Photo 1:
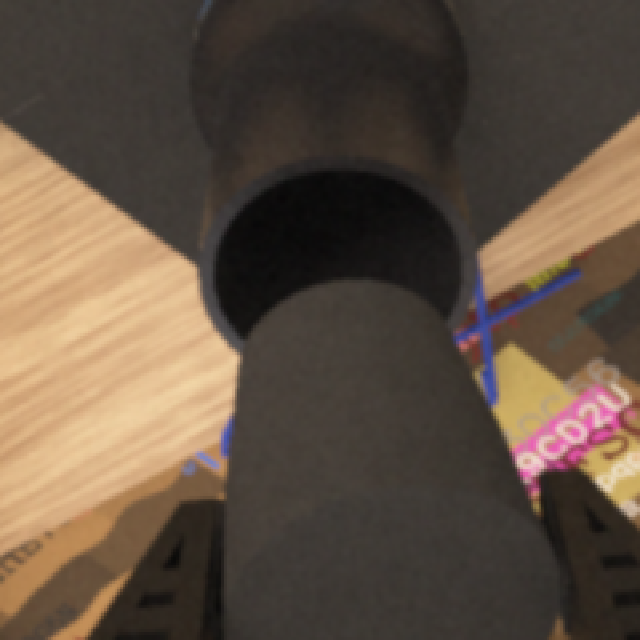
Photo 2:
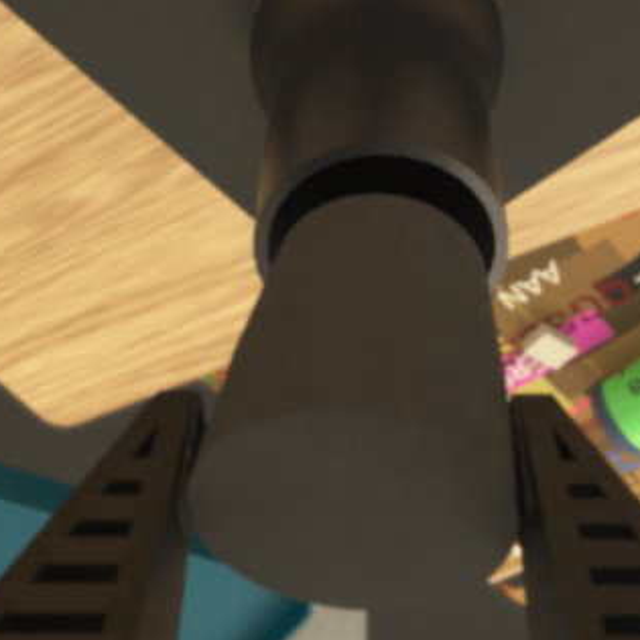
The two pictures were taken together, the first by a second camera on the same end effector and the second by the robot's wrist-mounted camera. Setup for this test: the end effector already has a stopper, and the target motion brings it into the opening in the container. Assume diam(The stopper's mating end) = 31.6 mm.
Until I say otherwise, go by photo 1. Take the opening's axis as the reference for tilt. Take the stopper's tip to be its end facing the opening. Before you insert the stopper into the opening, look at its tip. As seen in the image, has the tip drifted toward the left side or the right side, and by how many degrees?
The left side, 5 degrees
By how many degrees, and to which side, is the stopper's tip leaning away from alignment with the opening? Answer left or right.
5 degrees, left
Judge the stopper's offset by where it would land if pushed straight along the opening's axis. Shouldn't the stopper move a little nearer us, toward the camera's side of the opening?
Yes
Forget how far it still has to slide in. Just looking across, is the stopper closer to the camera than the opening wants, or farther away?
farther away
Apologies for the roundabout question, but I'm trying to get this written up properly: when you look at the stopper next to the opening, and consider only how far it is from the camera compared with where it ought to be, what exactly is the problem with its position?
It's too far from the camera
